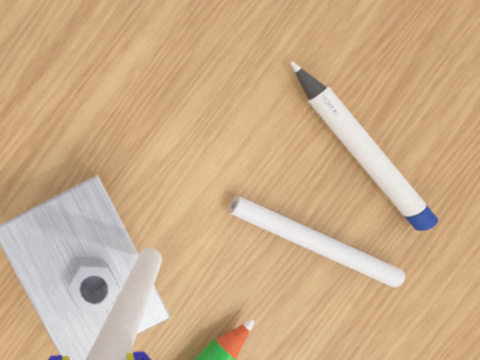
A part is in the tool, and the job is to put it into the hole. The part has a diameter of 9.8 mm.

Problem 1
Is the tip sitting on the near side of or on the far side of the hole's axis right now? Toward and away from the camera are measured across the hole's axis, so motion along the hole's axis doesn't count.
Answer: Near side

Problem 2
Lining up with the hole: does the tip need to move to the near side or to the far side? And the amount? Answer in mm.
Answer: Far side, 6.7 mm

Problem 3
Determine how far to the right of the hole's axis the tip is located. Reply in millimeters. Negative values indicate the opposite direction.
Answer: 27.4

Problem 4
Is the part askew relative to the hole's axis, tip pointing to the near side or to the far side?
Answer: Near side

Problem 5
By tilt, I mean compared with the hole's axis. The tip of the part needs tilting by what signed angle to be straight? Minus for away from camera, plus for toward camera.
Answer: -3°

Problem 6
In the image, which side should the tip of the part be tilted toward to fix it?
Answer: Left

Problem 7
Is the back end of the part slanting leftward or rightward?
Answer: It slants leftward.

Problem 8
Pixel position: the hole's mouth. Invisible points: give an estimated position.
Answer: (93, 289)

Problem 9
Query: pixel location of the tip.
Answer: (150, 258)

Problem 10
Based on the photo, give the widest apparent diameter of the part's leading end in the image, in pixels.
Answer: 23 px

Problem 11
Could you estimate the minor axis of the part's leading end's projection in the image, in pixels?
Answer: 21 px

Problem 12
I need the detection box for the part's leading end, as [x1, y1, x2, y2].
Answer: [139, 247, 161, 269]

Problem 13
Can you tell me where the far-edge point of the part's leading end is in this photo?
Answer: (153, 269)

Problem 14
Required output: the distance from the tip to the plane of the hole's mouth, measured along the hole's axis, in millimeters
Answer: 3.2 mm

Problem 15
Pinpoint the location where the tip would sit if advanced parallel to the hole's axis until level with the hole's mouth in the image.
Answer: (149, 256)

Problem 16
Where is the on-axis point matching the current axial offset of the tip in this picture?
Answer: (93, 292)

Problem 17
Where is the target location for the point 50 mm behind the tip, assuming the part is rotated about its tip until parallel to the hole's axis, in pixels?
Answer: (176, 295)
